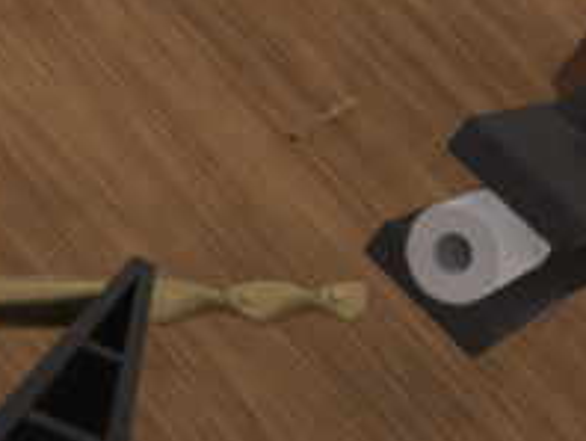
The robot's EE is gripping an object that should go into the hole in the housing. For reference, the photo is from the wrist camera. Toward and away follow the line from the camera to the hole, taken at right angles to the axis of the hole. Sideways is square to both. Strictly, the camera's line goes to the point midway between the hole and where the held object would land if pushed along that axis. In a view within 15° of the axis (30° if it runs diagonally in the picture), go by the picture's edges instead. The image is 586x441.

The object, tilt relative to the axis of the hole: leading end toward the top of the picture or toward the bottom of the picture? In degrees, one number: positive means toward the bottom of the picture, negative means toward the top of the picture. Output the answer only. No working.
19
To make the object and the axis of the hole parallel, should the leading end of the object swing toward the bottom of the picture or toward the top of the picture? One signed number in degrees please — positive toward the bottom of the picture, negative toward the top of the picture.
-19
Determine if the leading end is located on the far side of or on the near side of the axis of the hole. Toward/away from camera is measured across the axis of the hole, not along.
Far side
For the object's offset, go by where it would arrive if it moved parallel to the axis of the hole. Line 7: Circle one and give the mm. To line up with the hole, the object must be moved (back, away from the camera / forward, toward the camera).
Forward, toward the camera, 1 mm
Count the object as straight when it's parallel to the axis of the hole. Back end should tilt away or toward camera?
toward
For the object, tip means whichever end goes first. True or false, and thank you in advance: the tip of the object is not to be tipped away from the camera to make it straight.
False
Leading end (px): (358, 303)
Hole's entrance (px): (452, 253)
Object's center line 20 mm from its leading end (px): (202, 303)
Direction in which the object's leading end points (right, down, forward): [0.68, 0.11, 0.72]
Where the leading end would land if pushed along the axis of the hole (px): (448, 262)
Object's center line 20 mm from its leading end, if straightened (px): (267, 346)
